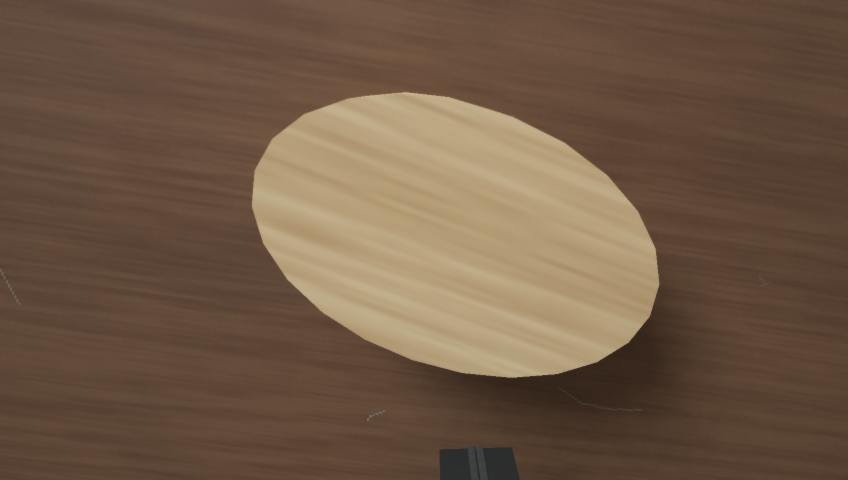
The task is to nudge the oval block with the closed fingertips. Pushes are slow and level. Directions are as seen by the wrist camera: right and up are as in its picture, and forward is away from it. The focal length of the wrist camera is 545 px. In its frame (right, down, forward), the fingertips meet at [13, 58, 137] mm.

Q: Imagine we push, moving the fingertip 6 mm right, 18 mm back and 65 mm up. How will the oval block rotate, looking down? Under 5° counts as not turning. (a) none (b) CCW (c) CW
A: b

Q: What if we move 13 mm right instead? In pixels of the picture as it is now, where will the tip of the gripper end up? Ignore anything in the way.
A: [528, 470]

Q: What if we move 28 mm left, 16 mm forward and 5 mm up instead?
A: [371, 429]

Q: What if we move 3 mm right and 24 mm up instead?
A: [488, 373]
